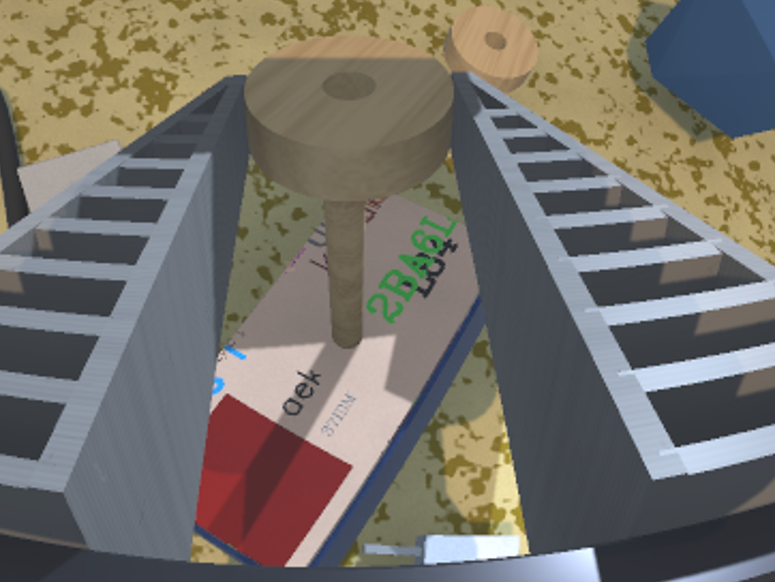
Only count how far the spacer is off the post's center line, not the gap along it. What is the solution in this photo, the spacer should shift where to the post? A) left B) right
A

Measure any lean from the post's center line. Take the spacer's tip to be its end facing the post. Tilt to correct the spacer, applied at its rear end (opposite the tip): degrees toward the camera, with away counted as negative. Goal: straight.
14°

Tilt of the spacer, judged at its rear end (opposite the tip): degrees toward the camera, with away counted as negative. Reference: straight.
-14°
